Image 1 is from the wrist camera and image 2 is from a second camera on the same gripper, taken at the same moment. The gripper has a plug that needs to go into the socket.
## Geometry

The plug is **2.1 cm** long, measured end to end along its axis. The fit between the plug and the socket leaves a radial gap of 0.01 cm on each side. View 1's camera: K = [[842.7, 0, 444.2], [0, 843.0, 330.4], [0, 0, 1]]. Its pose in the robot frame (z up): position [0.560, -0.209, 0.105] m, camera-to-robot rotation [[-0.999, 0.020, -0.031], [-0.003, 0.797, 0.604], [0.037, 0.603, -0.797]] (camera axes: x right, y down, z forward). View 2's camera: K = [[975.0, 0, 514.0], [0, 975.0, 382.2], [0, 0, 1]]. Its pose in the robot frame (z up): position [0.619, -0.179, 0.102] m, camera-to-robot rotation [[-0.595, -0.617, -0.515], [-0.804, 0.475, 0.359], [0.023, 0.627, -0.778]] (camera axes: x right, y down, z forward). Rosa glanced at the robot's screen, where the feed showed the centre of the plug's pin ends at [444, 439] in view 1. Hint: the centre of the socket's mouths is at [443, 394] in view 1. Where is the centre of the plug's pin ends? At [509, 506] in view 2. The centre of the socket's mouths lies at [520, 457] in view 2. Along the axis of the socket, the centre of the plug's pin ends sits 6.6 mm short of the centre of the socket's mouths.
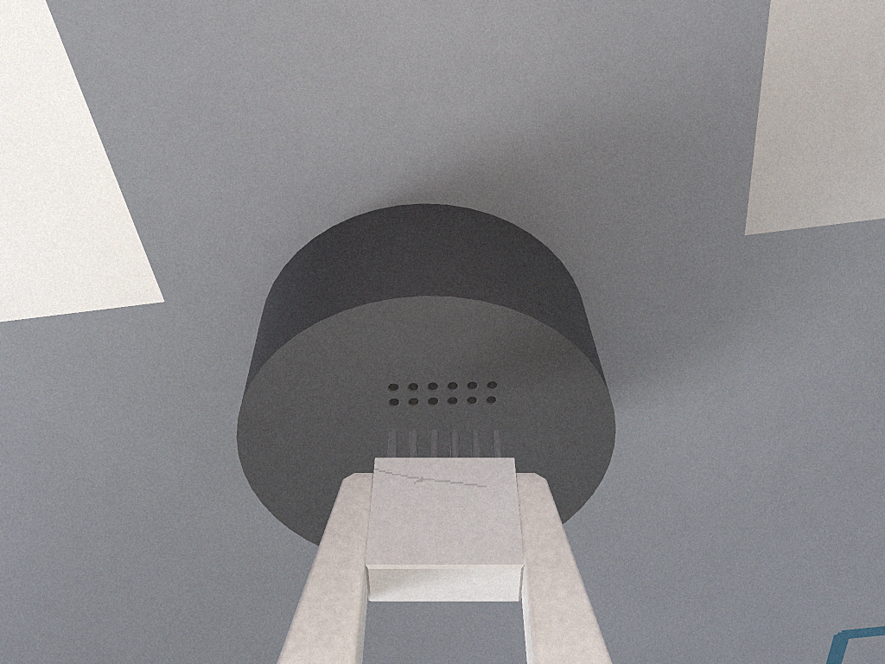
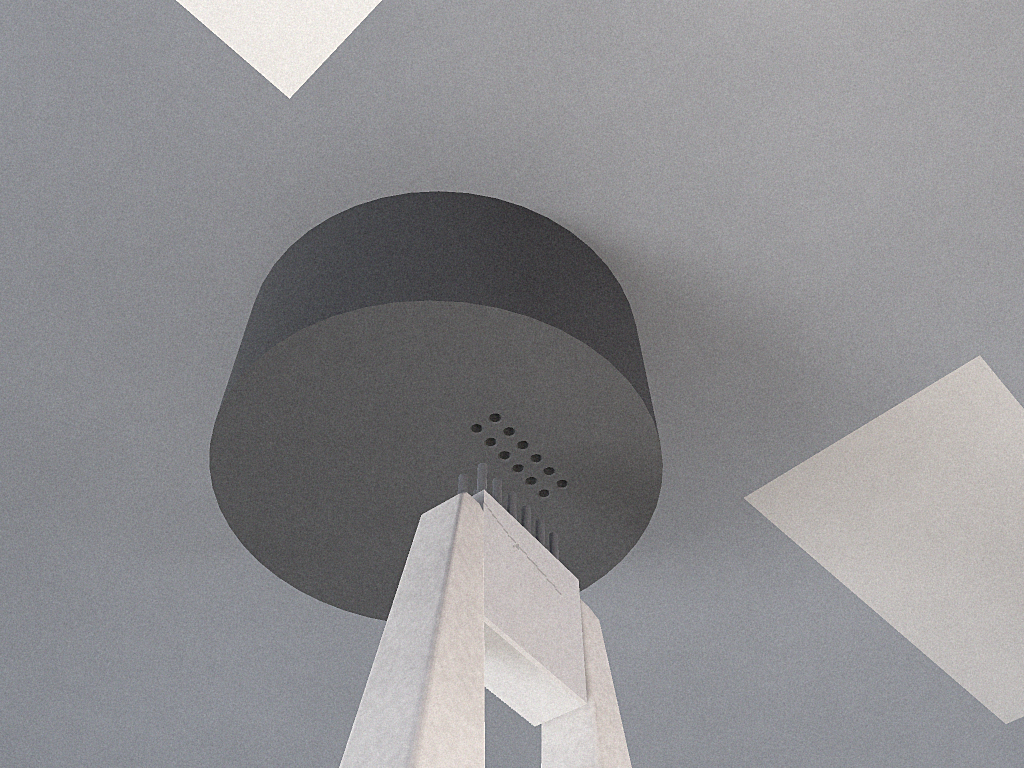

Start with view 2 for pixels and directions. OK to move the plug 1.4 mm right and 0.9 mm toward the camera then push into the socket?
Yes. It's already straight, so go ahead.
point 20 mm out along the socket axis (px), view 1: [449, 514]
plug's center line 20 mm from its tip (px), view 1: [444, 573]
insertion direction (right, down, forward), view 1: [-0.04, -0.60, 0.80]
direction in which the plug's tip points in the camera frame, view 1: [0.00, -0.60, 0.80]
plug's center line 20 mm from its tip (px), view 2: [508, 661]
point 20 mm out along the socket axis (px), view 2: [526, 600]
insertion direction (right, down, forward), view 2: [-0.02, -0.63, 0.78]
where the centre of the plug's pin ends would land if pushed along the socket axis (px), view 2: [508, 464]
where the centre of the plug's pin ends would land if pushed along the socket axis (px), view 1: [442, 403]

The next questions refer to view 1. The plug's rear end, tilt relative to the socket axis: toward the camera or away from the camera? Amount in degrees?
0.0°
